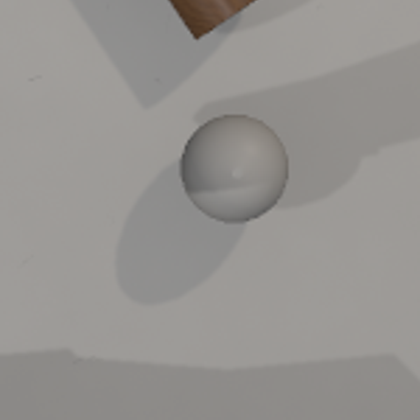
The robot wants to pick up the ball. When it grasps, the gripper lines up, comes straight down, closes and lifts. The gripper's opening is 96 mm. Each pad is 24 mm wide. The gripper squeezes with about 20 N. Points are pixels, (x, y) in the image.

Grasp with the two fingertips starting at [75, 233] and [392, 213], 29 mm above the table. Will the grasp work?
No.
